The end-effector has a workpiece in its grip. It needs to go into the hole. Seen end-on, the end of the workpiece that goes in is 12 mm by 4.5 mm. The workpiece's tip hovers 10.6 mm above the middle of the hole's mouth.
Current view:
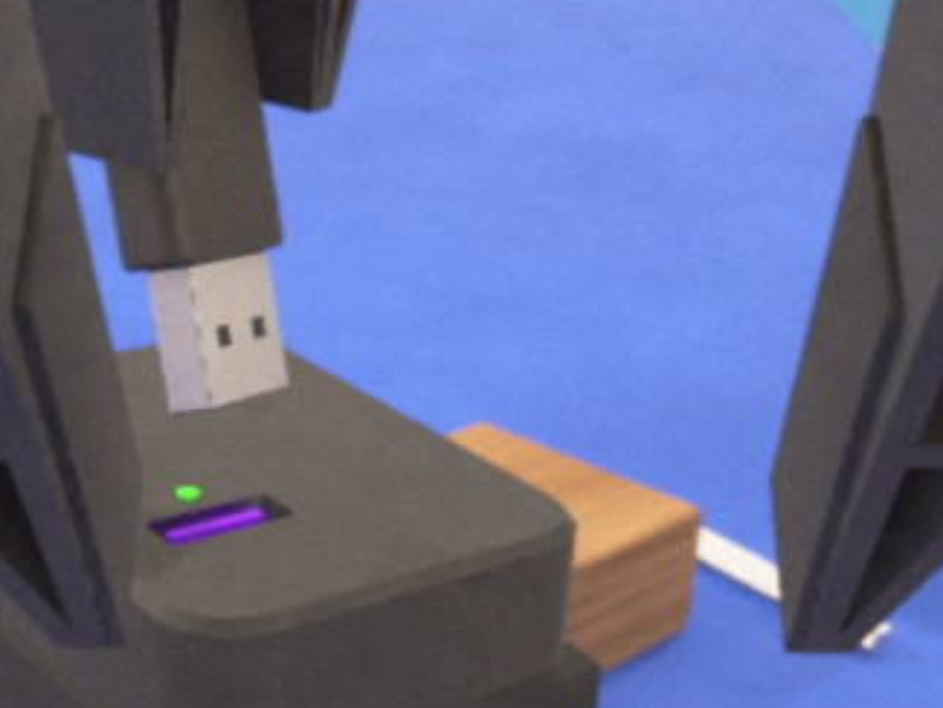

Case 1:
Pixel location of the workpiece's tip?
[231, 400]
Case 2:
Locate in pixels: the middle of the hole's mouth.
[220, 518]
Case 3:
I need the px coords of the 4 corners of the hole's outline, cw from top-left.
[141, 523], [264, 492], [297, 514], [173, 546]
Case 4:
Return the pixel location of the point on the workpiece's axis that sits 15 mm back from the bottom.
[200, 223]
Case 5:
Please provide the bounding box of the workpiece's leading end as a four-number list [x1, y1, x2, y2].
[168, 387, 290, 414]
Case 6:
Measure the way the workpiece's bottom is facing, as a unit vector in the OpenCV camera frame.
[0.15, 0.97, 0.19]
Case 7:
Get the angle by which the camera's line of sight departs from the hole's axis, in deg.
65
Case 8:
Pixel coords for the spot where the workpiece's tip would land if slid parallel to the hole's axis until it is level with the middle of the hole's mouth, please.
[228, 512]
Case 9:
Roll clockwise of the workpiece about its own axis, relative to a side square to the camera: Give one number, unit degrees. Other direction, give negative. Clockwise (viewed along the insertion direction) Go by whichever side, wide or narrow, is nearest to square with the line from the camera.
35
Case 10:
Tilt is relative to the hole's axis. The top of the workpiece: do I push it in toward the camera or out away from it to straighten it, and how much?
In toward the camera, 17 degrees
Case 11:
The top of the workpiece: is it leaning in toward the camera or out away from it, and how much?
Out away from the camera, 17 degrees
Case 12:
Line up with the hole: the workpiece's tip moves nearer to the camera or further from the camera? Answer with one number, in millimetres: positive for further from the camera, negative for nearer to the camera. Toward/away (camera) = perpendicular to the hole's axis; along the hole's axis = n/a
-1.3
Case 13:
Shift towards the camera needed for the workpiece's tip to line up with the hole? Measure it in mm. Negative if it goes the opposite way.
1.3
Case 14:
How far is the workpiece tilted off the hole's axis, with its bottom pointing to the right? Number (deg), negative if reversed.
11
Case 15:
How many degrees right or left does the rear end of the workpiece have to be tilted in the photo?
11° right.
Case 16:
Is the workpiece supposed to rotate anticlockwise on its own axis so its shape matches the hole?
No
